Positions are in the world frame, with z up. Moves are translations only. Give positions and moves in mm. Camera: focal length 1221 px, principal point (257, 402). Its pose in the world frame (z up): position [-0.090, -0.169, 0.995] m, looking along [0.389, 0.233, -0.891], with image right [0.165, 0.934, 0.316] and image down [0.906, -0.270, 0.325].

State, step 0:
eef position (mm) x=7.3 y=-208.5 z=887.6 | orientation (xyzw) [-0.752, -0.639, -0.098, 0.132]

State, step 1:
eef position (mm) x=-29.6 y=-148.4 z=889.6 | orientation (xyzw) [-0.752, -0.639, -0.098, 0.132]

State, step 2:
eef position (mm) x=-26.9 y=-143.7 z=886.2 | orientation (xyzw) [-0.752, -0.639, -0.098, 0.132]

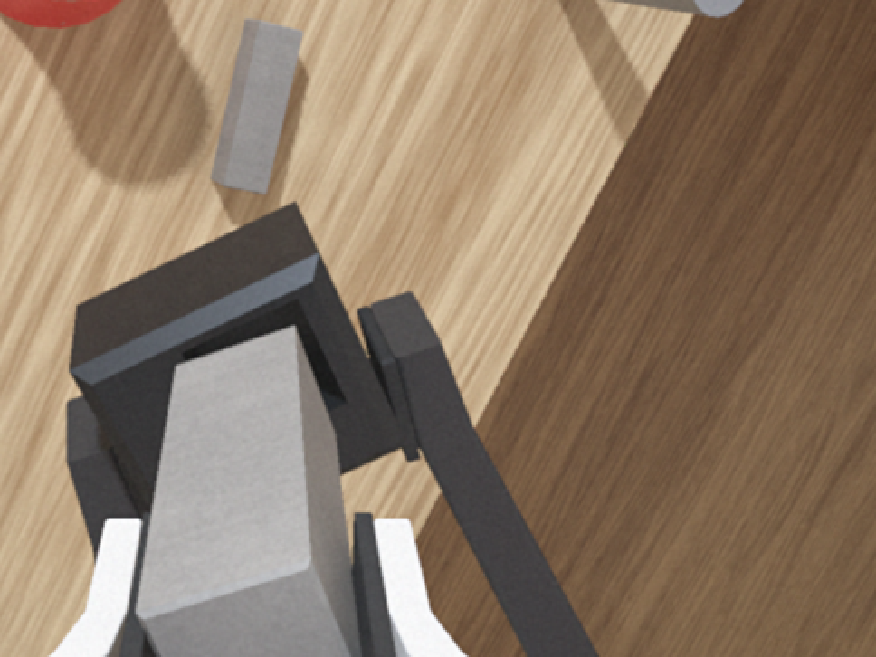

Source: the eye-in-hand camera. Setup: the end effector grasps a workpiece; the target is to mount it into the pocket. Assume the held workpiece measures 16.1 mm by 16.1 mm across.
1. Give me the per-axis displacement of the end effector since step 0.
x=-34.2 y=64.8 z=-1.4

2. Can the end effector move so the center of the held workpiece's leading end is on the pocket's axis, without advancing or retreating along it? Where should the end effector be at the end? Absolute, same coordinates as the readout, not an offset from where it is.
x=-22.1 y=-141.7 z=886.5
